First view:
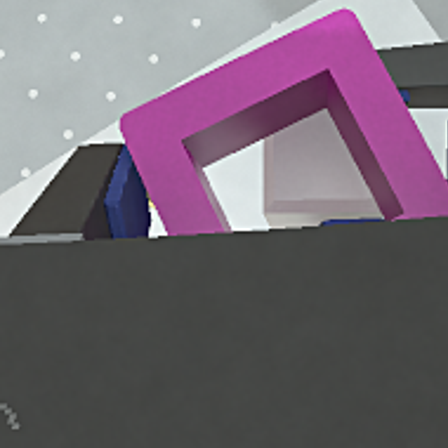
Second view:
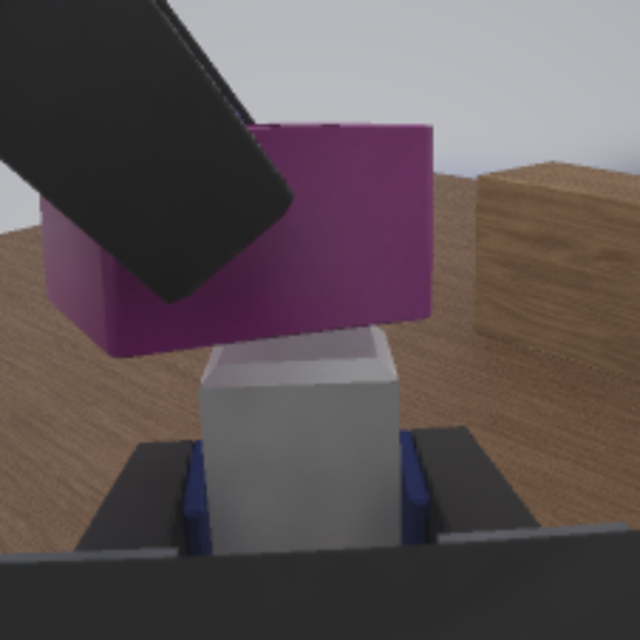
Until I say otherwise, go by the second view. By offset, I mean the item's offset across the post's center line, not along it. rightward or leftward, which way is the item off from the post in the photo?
leftward
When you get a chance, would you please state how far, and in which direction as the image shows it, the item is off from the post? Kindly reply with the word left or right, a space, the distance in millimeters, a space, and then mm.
left 8.4 mm
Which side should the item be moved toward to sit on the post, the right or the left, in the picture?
right
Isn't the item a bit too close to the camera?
No
